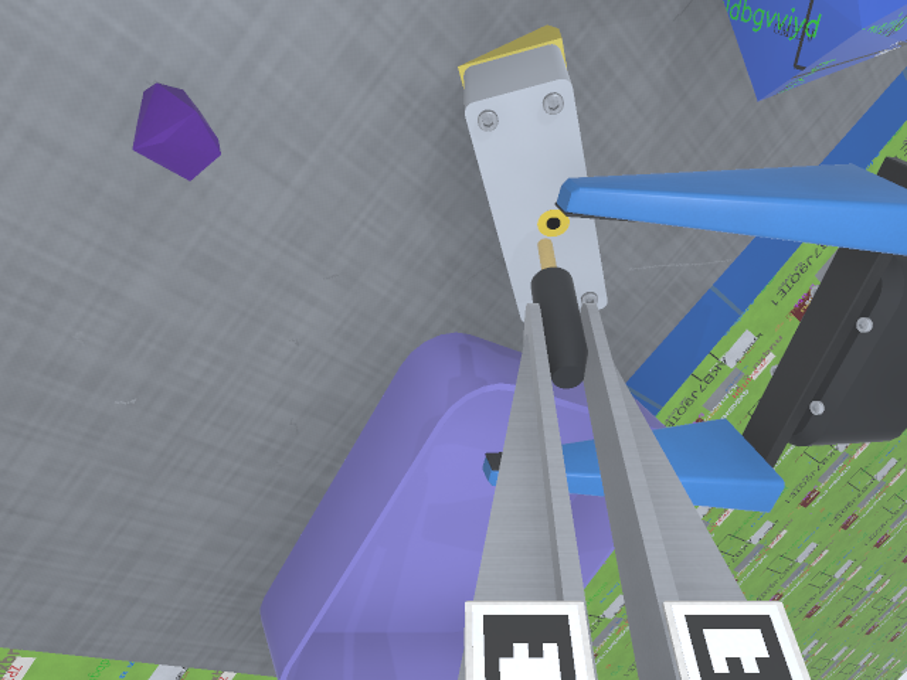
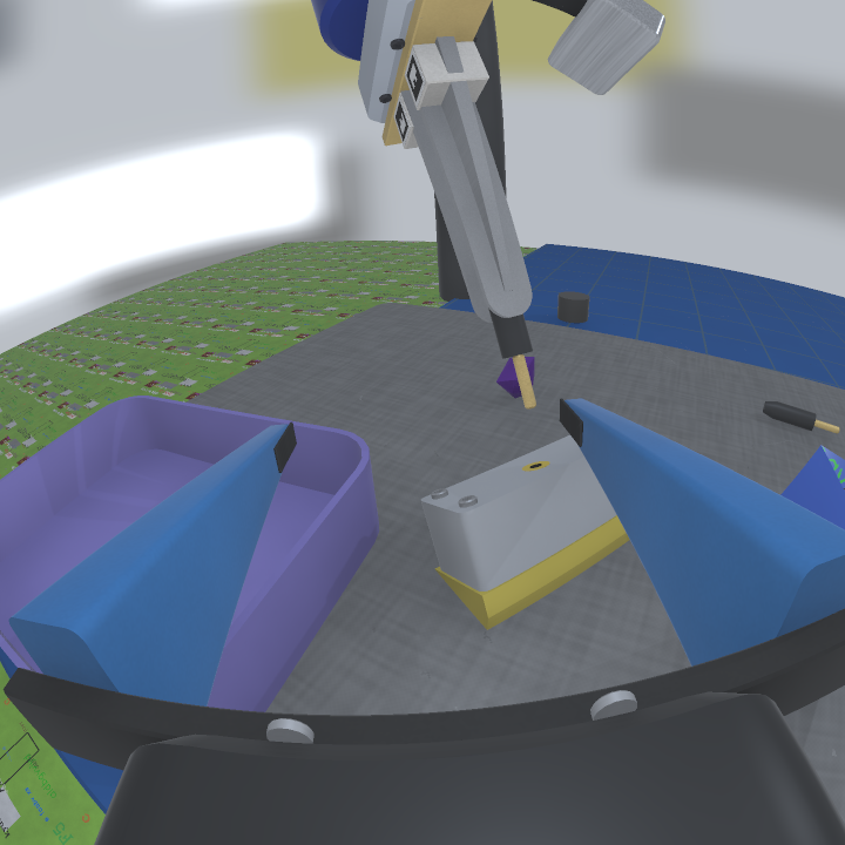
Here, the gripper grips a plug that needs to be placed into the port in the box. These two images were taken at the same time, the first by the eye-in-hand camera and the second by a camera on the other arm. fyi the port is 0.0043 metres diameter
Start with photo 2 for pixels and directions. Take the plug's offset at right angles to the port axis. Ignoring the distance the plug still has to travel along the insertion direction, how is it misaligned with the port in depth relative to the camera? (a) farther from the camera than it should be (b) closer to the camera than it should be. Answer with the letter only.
a
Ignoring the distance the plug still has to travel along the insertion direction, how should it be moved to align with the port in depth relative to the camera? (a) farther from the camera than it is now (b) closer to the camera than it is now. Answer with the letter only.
b
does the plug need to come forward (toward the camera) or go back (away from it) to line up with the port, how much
forward, 6.3 mm
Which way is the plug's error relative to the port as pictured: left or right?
Right
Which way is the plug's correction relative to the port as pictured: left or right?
Left
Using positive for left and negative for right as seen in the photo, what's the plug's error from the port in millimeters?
-2.9 mm
